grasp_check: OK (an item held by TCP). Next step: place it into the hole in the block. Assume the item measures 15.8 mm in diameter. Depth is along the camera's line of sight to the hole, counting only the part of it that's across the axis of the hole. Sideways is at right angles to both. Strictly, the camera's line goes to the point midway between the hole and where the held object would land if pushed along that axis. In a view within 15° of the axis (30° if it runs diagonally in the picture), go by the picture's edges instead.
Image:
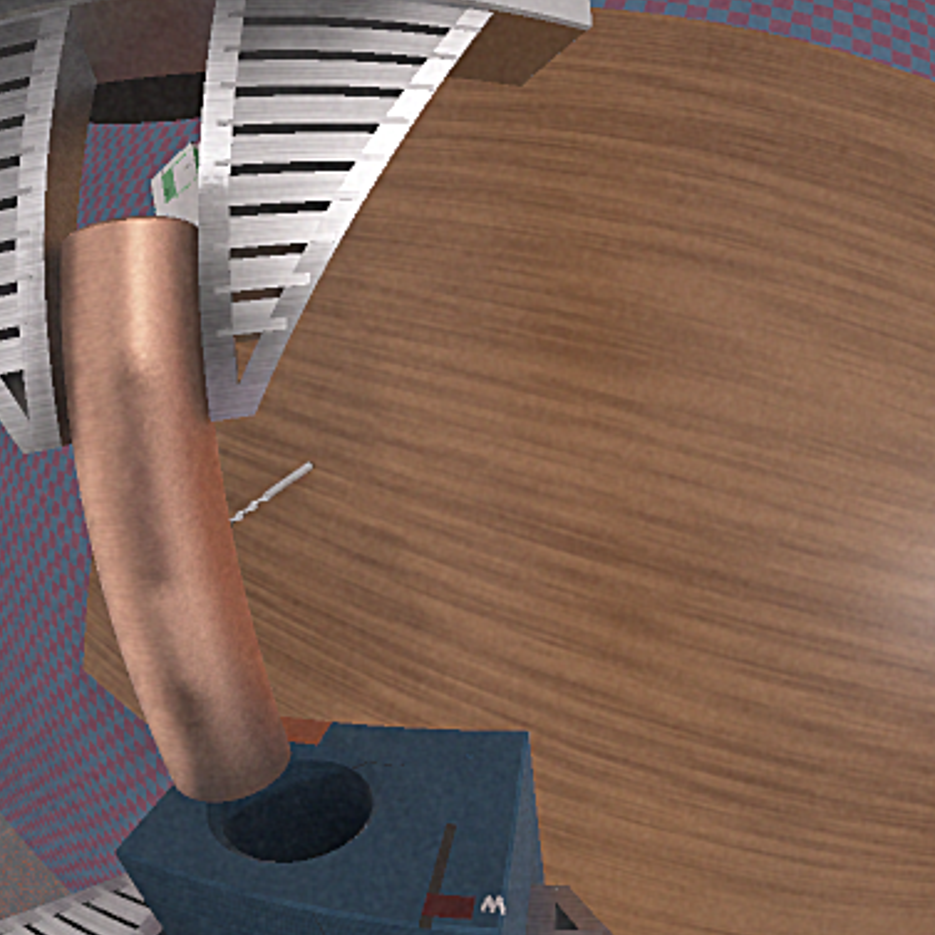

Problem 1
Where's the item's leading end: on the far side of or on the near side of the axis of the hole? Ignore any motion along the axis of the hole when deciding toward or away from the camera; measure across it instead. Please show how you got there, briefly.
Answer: Tip at (230, 760), hole at (292, 798)
Gap along the axis ≈ 1.4 mm
Pushed straight in, it lands at (233, 769)
Its miss has a component of 43.4 px to the far side
Scale that way ≈ 5.02 px/mm
Offset = 43.4 / 5.02 = 8.6 mm
=> Far side
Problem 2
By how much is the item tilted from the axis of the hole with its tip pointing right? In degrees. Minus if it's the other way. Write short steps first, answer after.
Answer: Tip at (230, 760)
50 mm back along its center line: (133, 325)
If it were straight, that would be at (147, 323)
The difference has a component of 13.8 px left
At about 9.13 px/mm, that's 13.8 / 9.13 = 1.5 mm
Its back end leans asin(1.5 / 50) = 2° that way, so its tip points right
=> 2
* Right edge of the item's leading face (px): (288, 743)
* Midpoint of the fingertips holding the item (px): (140, 431)
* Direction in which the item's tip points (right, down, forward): [0.07, 0.98, 0.18]
